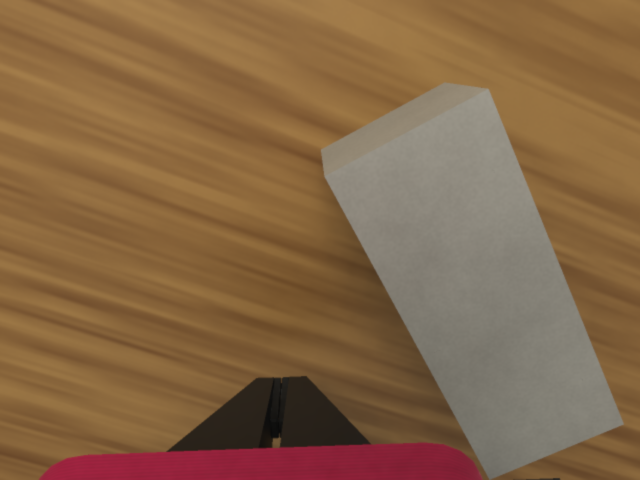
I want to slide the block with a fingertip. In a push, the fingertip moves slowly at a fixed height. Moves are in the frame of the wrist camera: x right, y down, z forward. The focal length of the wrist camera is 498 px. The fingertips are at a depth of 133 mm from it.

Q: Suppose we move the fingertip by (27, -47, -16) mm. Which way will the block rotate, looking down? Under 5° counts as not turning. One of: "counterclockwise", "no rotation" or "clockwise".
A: clockwise
